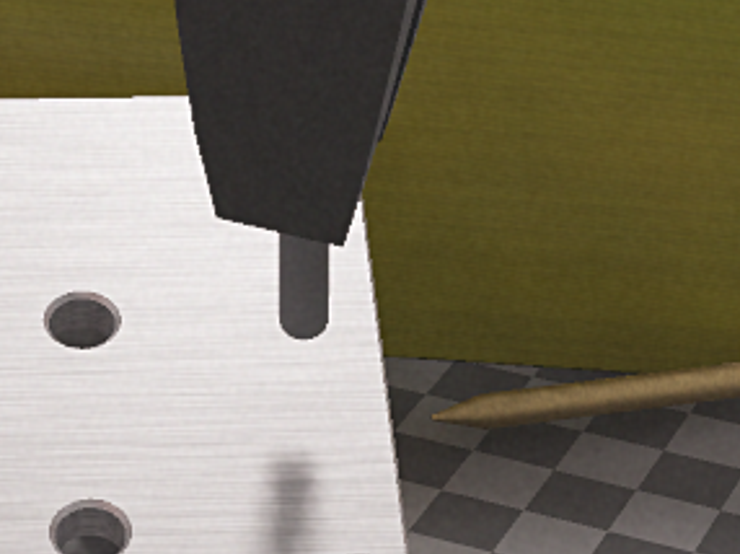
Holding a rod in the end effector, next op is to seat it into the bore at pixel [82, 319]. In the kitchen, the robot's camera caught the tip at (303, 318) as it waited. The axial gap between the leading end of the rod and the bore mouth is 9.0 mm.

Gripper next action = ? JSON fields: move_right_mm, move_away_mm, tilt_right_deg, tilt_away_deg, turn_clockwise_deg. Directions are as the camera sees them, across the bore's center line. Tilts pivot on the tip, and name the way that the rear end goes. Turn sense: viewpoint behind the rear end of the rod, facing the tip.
{"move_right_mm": -23.3, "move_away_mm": 6.3, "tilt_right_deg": 3, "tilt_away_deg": 10, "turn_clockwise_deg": 0}
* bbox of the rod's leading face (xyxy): [278, 297, 328, 340]
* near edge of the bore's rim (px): (80, 345)
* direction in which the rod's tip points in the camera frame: [-0.01, 0.59, 0.81]
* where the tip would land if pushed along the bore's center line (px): (298, 375)
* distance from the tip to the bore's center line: 24 mm
